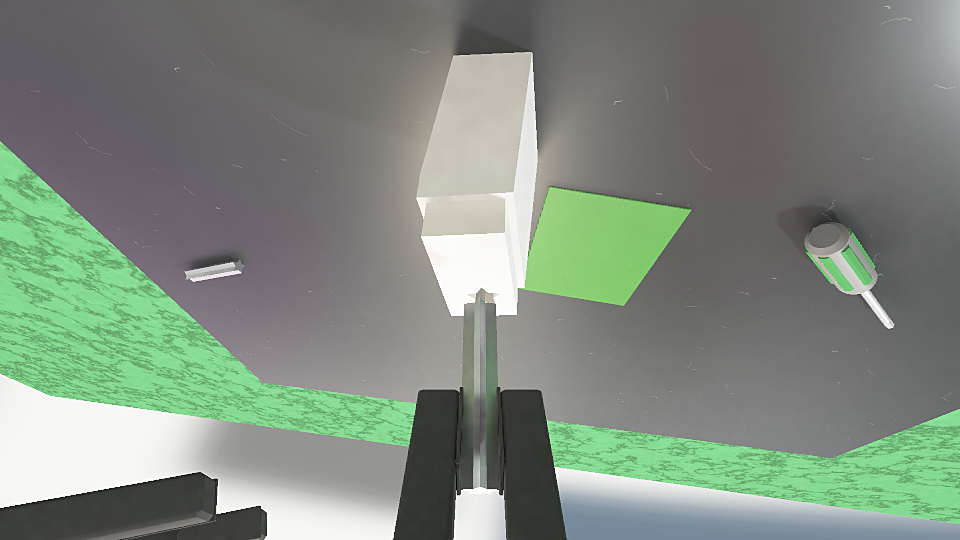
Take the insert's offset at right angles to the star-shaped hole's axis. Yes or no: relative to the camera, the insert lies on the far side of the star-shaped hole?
No
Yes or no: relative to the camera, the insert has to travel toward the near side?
No
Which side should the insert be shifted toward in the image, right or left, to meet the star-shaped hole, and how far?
Right, 1.2 mm
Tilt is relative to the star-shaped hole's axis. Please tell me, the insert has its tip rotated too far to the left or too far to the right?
Too far to the left.
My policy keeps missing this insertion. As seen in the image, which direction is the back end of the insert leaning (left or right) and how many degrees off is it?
Right, 3 degrees
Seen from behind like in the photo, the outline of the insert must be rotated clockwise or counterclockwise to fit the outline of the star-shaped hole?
counterclockwise
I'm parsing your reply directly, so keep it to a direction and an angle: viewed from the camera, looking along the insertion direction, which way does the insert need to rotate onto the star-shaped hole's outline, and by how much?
counterclockwise 8°
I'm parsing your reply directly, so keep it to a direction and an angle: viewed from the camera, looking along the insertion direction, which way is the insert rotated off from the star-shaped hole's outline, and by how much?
clockwise 8°
